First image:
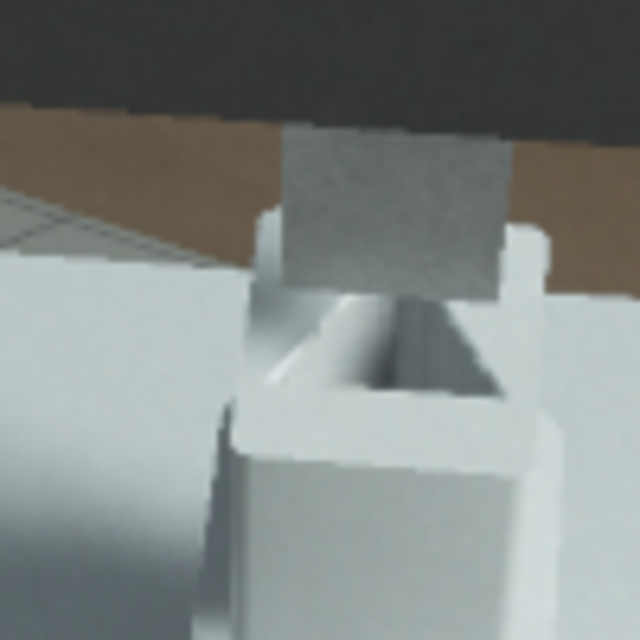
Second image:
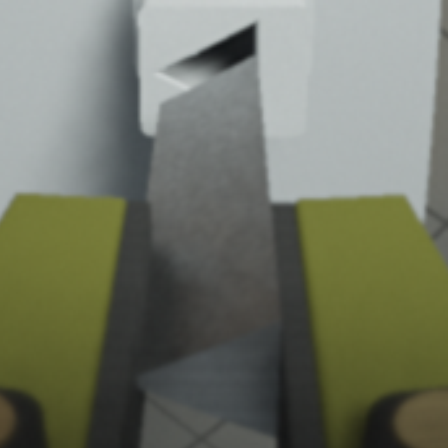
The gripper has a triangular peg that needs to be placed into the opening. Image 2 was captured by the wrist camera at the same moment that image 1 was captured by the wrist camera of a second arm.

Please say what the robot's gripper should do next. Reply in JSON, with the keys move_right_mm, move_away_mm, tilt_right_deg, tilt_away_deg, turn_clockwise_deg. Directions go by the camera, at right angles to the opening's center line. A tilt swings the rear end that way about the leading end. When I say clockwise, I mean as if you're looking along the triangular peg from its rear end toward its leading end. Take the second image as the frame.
{"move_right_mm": -0.1, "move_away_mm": -0.2, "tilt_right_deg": 0, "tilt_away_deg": 0, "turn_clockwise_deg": 0}
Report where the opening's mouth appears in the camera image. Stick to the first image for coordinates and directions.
(392, 337)
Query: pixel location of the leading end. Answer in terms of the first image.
(393, 250)
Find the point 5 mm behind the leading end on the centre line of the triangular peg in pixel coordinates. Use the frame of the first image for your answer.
(397, 177)
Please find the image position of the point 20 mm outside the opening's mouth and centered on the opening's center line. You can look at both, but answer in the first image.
(409, 39)
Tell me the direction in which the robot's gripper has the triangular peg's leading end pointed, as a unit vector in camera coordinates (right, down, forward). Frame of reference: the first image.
[0.03, 0.65, 0.76]
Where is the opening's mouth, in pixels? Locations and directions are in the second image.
(223, 73)
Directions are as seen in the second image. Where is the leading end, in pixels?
(224, 103)
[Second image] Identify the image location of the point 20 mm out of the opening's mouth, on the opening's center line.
(224, 177)
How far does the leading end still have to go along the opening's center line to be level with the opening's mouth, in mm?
6 mm
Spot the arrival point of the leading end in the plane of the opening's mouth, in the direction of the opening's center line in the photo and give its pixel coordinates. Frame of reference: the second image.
(224, 75)
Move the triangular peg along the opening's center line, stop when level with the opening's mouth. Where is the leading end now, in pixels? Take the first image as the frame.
(388, 338)
